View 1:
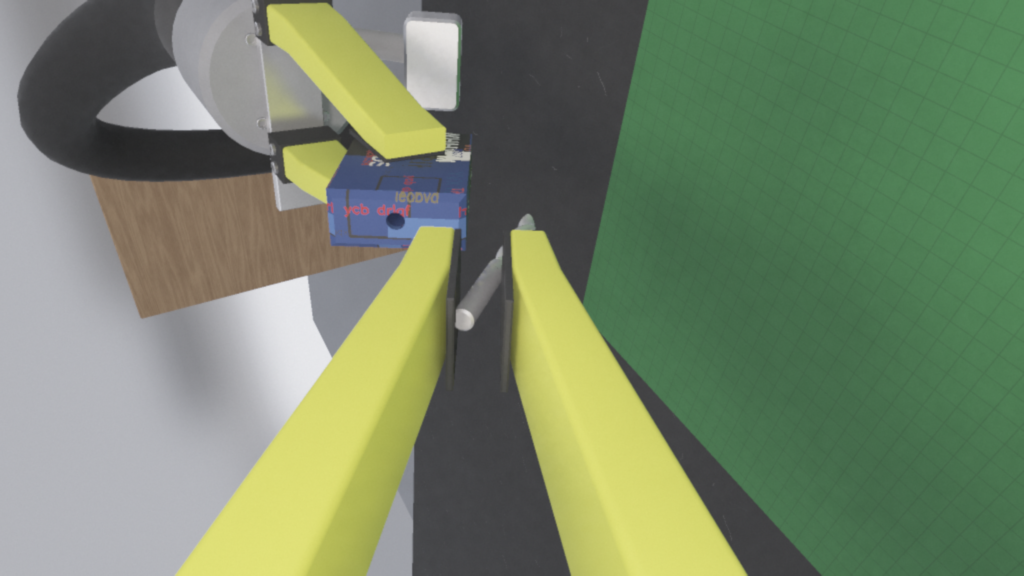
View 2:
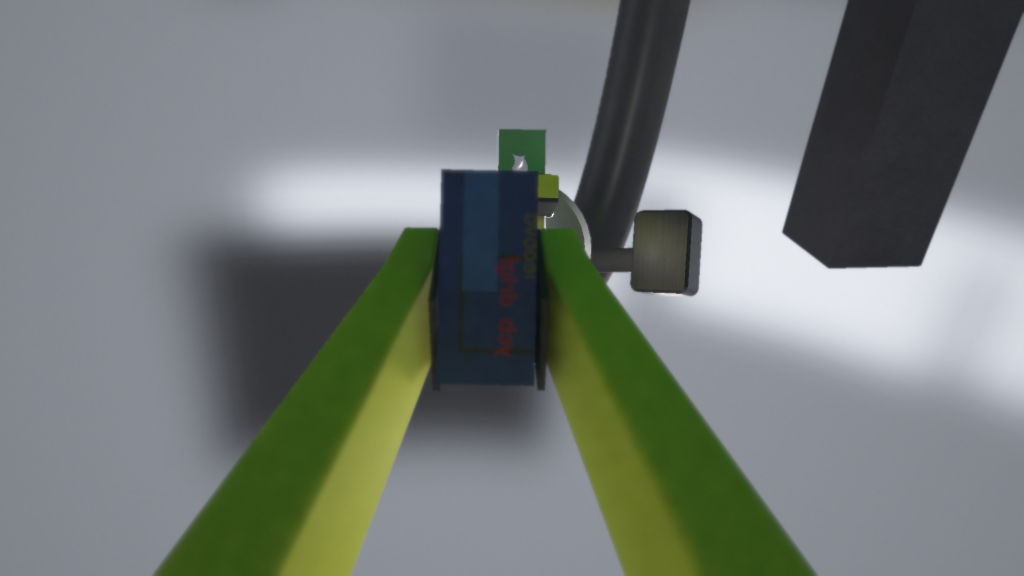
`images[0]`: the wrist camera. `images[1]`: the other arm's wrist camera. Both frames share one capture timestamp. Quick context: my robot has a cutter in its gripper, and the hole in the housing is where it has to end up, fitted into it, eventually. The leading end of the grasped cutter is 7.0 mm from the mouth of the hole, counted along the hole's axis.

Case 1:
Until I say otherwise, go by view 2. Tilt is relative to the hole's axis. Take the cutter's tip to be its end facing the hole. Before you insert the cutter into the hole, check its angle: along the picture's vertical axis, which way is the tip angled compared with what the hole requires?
Up

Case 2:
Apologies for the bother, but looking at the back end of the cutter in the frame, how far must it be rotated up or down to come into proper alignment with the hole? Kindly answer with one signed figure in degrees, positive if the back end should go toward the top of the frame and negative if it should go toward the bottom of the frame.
+15°

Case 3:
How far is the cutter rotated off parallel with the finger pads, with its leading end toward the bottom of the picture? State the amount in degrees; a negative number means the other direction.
-15

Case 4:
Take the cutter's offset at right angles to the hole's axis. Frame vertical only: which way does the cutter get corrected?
Toward the bottom

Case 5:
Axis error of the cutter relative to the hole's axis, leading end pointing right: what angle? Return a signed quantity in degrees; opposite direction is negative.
-5

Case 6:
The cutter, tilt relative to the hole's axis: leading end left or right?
left
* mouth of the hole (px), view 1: (395, 221)
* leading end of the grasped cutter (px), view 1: (530, 221)
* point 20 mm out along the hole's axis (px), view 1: (384, 256)
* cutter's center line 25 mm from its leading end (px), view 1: (505, 256)
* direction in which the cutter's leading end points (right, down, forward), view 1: [0.23, -0.39, 0.89]
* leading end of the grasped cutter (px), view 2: (517, 152)
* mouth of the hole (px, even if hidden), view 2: (496, 286)
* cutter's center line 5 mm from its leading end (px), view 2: (518, 161)
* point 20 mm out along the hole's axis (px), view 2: (497, 288)
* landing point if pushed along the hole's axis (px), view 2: (517, 146)
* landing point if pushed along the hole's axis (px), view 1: (528, 210)

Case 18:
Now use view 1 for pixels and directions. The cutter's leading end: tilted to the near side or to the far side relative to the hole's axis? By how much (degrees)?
far side, 4°

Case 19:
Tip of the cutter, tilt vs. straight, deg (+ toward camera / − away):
-4°
